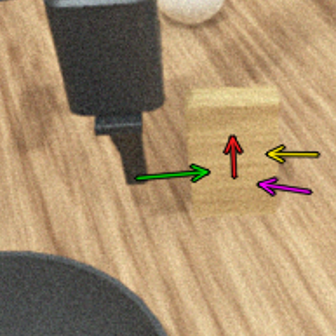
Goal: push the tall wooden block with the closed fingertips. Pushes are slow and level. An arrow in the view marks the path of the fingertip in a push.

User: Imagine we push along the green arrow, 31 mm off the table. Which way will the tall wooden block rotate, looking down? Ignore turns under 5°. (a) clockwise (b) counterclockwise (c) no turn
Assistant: c
